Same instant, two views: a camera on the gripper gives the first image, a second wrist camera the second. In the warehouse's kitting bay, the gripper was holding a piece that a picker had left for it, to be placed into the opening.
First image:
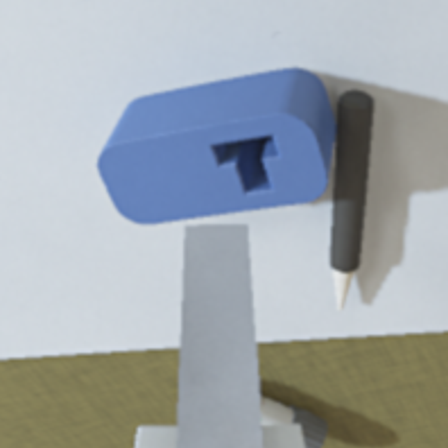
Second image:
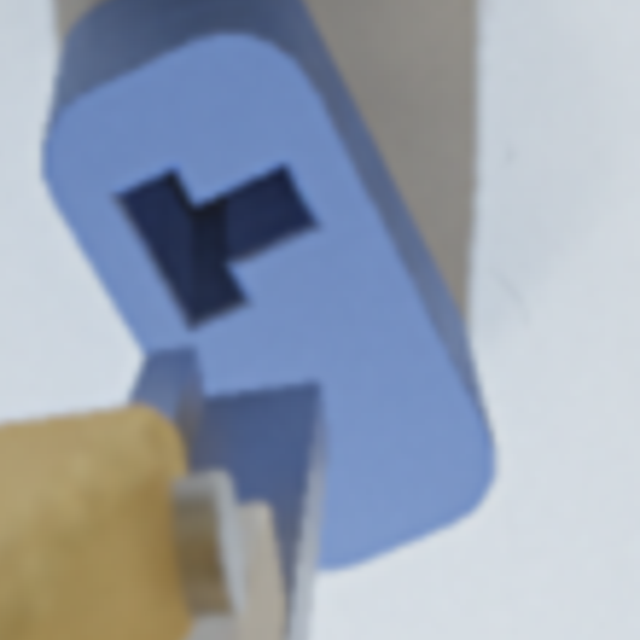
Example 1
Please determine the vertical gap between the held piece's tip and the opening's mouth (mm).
31 mm
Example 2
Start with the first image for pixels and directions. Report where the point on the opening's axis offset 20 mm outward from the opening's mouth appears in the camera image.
[235, 216]
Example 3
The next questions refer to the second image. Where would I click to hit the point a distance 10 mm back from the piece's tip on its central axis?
[232, 463]
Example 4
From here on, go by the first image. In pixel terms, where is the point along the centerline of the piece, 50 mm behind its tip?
[219, 429]
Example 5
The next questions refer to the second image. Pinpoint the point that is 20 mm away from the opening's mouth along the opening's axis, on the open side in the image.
[230, 330]
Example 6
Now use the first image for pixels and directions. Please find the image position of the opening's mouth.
[250, 166]
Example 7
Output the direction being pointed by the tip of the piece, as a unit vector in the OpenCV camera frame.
[-0.01, -0.70, 0.71]
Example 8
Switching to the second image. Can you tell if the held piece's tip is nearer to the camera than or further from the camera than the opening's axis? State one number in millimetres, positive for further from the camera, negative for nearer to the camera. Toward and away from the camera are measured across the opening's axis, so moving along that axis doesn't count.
2
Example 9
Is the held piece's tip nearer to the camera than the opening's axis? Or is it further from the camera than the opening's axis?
Further
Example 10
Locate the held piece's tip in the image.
[242, 419]
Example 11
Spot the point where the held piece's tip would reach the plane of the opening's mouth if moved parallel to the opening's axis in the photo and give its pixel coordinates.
[236, 249]
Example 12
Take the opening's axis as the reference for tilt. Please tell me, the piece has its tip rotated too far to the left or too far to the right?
Too far to the right.
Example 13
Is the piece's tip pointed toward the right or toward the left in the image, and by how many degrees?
Toward the right, 5°
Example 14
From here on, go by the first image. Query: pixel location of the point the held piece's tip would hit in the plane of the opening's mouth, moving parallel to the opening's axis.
[241, 167]
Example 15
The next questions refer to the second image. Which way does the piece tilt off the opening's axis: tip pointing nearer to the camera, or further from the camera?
Further
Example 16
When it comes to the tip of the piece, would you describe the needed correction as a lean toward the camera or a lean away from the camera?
Toward
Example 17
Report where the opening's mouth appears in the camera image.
[227, 228]
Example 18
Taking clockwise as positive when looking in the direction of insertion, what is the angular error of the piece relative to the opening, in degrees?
17°
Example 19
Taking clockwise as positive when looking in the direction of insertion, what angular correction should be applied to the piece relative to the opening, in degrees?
-17°
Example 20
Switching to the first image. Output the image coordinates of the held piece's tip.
[216, 249]
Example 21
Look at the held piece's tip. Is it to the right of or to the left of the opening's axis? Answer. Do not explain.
Left
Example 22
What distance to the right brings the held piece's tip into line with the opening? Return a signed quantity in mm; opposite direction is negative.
2
